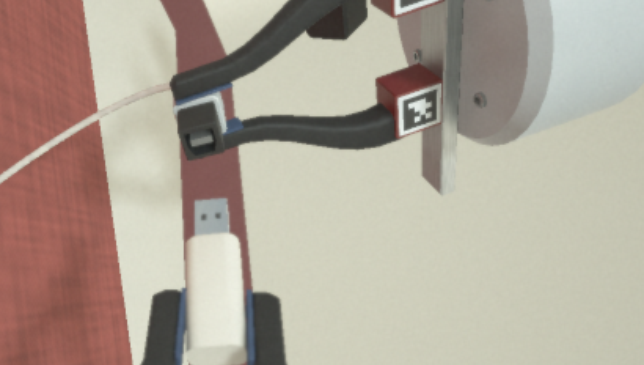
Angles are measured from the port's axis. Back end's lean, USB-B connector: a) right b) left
b
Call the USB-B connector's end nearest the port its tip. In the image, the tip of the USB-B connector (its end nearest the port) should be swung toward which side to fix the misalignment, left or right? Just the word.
left
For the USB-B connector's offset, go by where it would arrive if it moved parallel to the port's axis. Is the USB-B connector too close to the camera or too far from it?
Too far
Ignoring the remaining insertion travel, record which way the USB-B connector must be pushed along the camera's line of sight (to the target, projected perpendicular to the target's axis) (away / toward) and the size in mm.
Toward, 0.9 mm
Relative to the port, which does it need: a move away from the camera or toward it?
toward
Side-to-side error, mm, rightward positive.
1.5 mm
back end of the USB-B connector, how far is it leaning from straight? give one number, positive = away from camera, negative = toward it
+11°
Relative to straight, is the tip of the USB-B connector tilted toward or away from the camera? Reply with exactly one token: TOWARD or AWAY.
TOWARD
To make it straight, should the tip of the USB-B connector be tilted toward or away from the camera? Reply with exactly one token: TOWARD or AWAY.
AWAY
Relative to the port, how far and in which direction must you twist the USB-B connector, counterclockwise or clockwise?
Twist it 8° counterclockwise.
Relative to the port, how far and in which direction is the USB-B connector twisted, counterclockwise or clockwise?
It's twisted 8° clockwise.
